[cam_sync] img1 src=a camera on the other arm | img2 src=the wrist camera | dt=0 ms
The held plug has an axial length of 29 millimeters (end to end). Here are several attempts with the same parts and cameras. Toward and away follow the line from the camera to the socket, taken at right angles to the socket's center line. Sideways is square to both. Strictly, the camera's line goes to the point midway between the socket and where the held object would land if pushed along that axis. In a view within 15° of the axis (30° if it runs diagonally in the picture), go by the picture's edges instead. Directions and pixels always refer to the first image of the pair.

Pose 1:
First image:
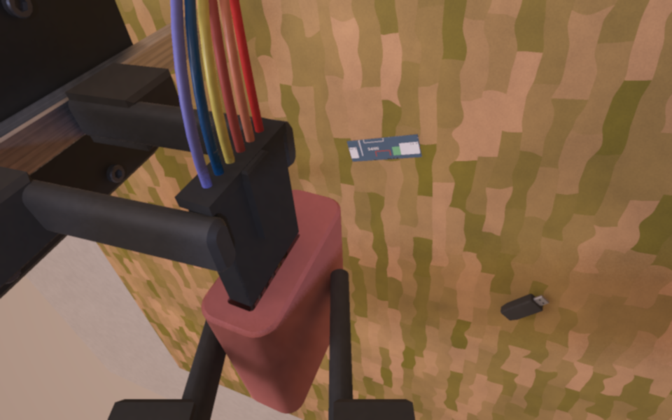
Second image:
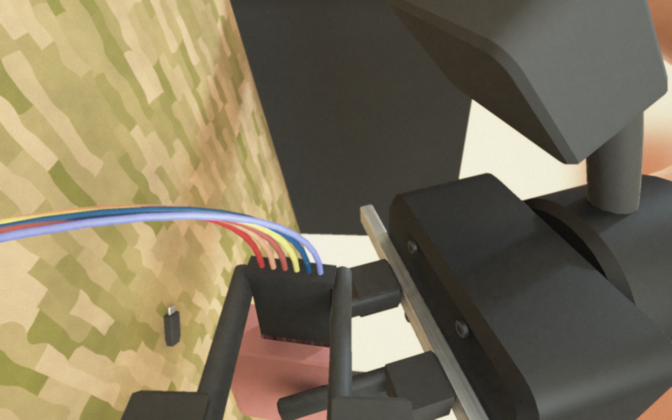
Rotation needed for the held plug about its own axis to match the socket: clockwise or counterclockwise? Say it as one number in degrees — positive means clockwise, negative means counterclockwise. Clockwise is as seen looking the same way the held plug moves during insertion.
0
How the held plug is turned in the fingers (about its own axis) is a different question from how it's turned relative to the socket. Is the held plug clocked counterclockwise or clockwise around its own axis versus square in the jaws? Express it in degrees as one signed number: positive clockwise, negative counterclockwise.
6
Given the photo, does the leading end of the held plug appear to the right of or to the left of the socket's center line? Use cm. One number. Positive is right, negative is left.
0.0
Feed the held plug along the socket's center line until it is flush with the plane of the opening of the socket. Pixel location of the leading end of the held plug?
(267, 265)

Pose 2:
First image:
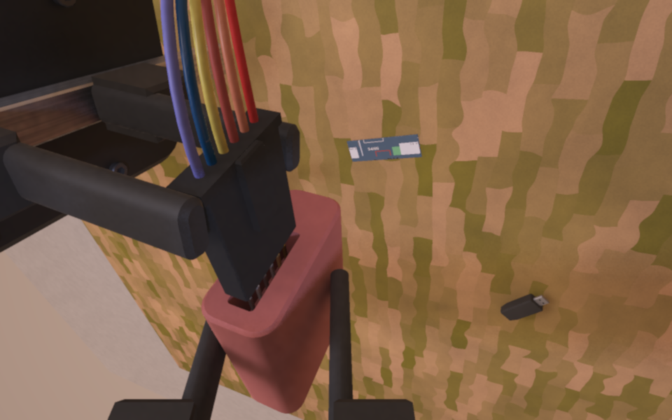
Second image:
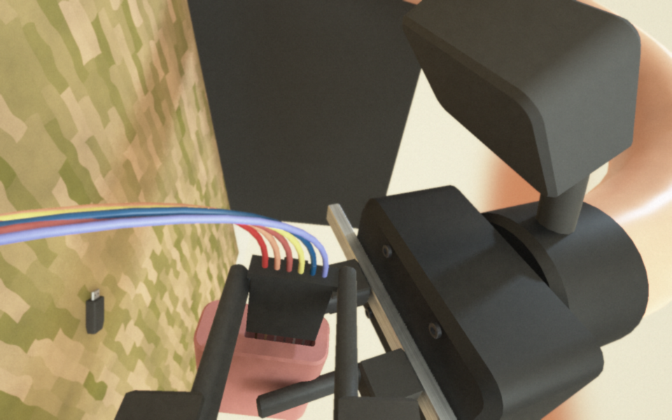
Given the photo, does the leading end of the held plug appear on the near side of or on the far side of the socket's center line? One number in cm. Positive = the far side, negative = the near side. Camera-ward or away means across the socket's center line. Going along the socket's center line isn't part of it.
0.0
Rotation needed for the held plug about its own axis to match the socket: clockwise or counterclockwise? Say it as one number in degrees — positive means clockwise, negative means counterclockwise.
0
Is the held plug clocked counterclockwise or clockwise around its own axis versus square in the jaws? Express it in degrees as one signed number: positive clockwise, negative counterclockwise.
0
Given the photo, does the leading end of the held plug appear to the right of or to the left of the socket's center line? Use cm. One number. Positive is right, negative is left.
0.0
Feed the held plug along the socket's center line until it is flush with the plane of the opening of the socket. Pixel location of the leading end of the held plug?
(265, 265)

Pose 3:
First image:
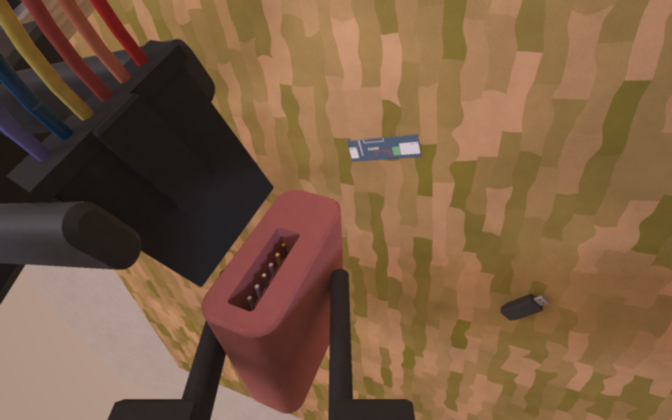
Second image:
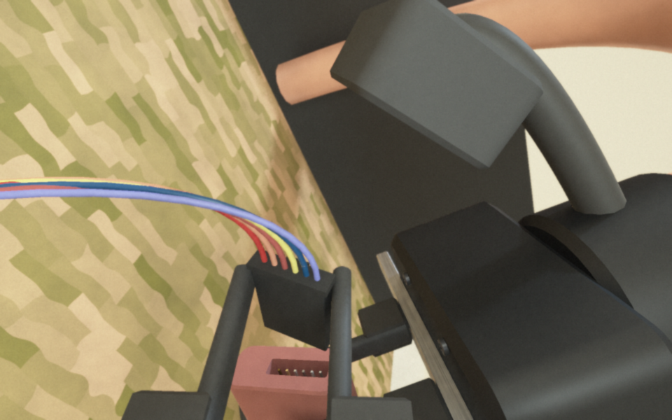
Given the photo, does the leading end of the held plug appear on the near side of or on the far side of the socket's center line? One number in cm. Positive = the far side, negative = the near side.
-0.4
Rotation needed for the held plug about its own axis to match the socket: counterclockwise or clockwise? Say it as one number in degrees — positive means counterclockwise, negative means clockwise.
11
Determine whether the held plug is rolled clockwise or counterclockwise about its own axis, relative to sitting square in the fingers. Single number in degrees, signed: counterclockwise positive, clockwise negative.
-22
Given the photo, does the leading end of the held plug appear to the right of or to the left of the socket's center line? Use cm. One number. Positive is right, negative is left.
-0.4
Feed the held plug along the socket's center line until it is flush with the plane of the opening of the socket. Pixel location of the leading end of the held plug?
(250, 285)
